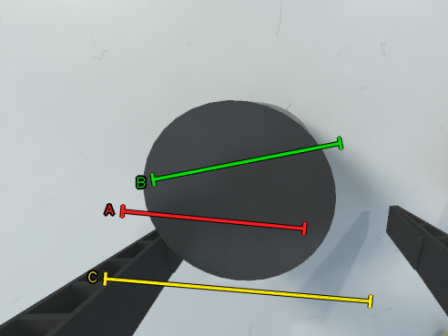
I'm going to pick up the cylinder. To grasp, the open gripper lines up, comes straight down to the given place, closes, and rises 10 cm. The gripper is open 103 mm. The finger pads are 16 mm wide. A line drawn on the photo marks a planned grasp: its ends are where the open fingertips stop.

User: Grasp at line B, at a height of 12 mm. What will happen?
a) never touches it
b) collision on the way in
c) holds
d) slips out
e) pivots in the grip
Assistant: c
